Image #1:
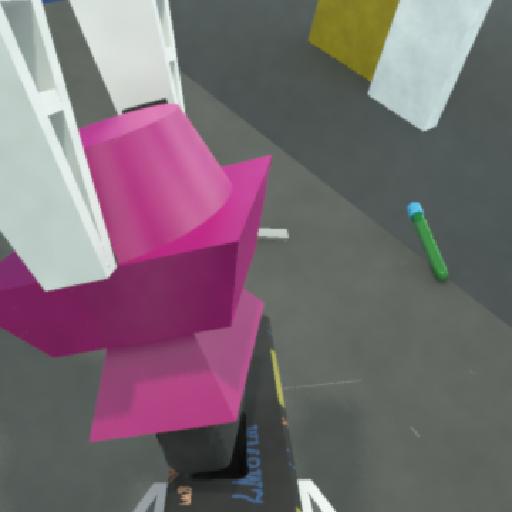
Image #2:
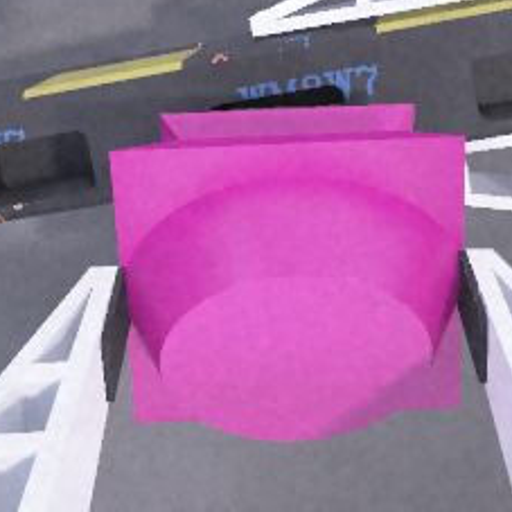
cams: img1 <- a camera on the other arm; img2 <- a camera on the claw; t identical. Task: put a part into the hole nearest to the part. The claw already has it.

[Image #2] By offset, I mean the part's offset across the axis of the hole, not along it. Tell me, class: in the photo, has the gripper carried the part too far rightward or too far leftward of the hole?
It has carried it too far rightward.

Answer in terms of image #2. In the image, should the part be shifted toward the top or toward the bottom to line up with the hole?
Toward the top

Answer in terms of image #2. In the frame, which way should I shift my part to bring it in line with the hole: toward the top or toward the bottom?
top

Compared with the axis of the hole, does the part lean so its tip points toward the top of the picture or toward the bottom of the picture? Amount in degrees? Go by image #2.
14° up

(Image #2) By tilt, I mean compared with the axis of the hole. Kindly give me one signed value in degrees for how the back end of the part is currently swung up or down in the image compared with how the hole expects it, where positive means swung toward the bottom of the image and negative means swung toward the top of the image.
+14°

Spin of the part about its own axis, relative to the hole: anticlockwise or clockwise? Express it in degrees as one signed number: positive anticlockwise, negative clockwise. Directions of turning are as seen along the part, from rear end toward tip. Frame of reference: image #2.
-10

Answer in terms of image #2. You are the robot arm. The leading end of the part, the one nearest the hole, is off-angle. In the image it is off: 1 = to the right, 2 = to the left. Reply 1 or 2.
2

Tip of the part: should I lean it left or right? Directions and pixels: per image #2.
Right.

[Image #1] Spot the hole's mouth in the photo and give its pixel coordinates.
(217, 441)

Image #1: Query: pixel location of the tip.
(212, 432)

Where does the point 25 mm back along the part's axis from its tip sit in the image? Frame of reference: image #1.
(182, 346)

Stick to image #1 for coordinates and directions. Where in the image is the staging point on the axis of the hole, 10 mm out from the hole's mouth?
(216, 406)

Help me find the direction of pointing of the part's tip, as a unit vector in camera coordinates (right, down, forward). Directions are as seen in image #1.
[0.26, 0.89, 0.38]

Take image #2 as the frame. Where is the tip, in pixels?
(288, 133)

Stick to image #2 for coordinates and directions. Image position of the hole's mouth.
(279, 126)

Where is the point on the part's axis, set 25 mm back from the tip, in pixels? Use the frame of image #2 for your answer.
(290, 190)

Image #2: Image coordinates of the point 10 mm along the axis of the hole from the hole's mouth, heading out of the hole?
(273, 136)

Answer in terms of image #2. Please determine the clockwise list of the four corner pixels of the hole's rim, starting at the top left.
(205, 106), (340, 82), (353, 146), (218, 169)

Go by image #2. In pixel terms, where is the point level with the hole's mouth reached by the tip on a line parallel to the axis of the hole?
(290, 129)

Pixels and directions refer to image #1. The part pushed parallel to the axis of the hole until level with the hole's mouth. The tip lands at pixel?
(212, 447)

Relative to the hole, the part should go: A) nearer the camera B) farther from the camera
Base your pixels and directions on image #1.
B

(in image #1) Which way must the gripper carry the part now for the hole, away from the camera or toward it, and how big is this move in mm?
Away from the camera, 2.3 mm.
